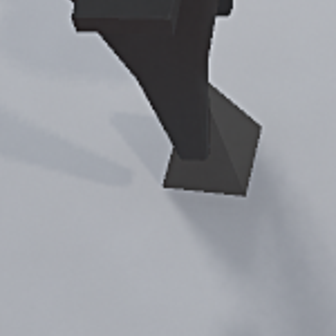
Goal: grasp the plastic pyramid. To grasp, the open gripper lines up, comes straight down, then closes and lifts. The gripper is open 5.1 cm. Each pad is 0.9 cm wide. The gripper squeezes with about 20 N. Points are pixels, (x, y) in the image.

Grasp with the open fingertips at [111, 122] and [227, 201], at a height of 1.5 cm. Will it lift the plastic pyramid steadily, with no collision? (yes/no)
no
